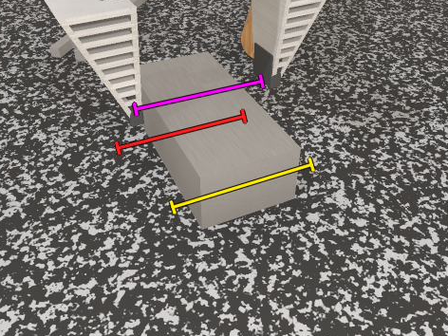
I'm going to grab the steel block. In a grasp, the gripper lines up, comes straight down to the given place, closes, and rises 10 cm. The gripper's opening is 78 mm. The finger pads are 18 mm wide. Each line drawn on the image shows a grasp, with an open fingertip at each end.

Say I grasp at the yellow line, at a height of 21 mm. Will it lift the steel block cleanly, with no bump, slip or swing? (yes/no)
no
